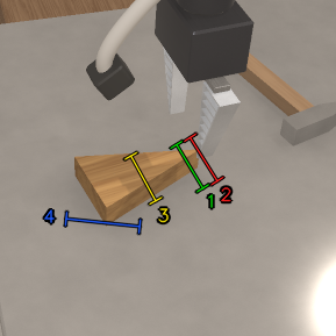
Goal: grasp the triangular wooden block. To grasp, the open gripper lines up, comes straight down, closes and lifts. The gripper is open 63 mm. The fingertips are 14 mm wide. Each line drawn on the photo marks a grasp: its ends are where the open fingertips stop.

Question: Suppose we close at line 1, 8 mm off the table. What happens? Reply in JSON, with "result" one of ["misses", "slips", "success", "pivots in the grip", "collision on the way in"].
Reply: {"result": "success"}
